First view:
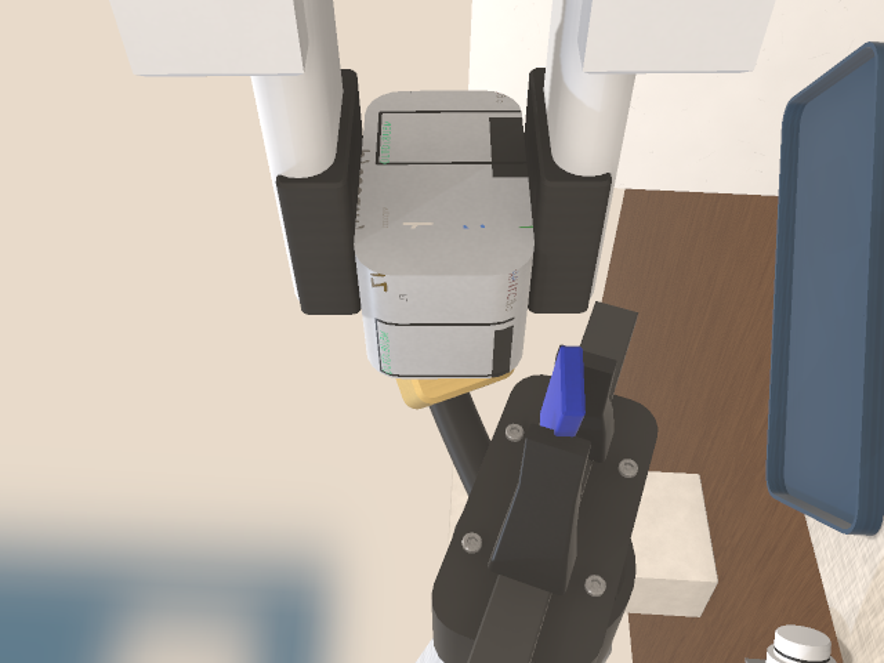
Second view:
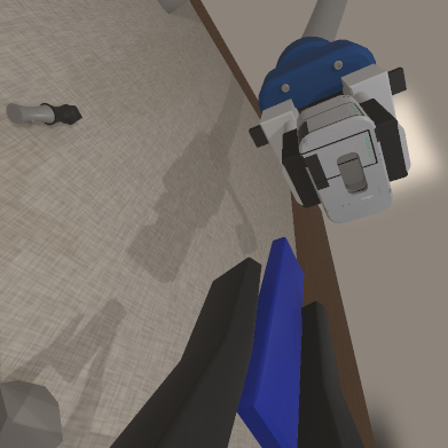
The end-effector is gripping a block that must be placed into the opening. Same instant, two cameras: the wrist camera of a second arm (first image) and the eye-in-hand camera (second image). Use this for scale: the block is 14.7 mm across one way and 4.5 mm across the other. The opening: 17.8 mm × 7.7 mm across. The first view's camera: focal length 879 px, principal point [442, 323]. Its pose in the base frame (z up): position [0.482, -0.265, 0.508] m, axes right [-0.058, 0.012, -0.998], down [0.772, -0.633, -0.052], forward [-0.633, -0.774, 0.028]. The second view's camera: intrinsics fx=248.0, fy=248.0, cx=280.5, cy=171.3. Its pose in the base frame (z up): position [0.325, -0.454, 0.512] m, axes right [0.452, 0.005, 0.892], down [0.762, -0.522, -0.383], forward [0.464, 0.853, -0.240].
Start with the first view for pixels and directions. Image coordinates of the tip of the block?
[572, 379]
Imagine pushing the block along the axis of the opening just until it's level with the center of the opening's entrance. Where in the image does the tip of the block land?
[588, 298]
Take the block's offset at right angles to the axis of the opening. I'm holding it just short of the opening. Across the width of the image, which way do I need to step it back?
To the left.
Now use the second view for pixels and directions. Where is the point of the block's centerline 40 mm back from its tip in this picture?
[265, 427]
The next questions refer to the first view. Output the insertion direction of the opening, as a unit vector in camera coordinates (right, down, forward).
[-0.01, -0.63, -0.77]
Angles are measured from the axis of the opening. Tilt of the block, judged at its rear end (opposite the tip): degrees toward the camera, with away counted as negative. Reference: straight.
-14°
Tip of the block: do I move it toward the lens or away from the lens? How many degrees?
Away from the lens, 14°
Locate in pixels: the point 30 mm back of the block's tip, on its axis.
[555, 427]
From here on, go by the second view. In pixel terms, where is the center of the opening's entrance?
[352, 174]
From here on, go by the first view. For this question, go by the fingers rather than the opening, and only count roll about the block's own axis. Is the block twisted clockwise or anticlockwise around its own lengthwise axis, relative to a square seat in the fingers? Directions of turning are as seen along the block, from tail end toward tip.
clockwise
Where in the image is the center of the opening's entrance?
[435, 280]
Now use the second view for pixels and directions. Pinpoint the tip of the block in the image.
[288, 256]
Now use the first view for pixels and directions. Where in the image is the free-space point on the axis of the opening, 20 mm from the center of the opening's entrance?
[437, 349]
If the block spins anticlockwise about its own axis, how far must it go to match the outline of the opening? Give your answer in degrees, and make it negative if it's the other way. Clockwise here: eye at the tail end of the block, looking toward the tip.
-2
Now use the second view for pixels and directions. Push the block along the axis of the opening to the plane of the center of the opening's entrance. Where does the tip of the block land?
[288, 205]
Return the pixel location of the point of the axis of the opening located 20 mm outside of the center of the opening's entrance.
[368, 213]
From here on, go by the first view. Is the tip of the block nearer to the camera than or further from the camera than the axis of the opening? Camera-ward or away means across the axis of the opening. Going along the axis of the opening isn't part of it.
nearer
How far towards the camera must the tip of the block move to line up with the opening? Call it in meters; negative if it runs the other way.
-0.0013
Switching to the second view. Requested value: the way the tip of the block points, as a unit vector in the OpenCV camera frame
[0.12, -0.32, 0.94]
